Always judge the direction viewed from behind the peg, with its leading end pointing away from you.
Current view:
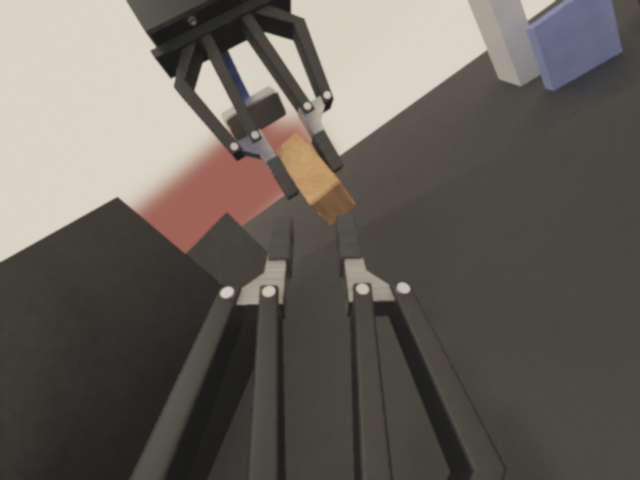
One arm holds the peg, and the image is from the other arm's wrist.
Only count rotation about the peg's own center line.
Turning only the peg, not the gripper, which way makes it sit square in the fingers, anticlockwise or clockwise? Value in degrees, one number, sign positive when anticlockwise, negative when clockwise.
+15
